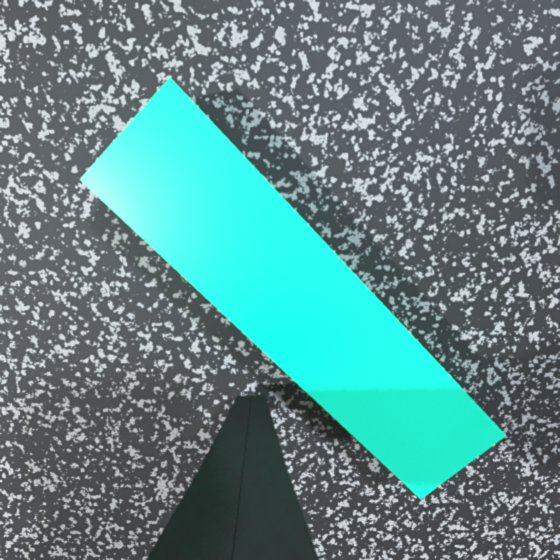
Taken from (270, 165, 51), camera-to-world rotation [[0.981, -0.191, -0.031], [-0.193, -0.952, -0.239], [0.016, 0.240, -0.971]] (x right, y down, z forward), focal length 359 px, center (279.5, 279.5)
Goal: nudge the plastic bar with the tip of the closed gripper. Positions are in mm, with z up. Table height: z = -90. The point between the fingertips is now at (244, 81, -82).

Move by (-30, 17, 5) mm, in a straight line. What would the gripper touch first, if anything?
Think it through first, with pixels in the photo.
Path of the gripper's tip: (251, 405) to (167, 388)
Height above the table: 8 mm to 13 mm
Nothing is in the way.
Answer: Nothing

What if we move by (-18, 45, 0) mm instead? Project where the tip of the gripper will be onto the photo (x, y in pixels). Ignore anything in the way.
(183, 314)
